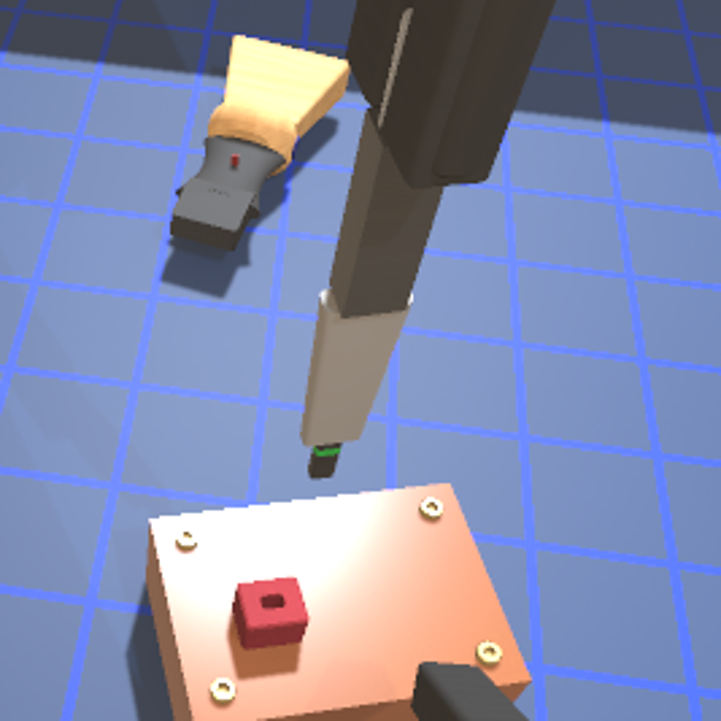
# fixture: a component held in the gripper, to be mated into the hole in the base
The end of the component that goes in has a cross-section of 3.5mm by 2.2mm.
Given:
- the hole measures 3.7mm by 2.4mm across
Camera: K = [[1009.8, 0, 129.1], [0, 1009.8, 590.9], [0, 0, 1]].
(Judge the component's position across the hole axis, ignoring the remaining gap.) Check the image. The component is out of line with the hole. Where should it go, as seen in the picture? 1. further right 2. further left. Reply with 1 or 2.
2
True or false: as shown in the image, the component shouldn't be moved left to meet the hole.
False
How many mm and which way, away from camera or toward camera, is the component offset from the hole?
5.6 mm away from the camera.
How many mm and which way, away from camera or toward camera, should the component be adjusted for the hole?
5.6 mm toward the camera.
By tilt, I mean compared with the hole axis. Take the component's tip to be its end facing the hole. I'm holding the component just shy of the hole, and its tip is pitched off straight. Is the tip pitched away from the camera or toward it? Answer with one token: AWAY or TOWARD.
AWAY
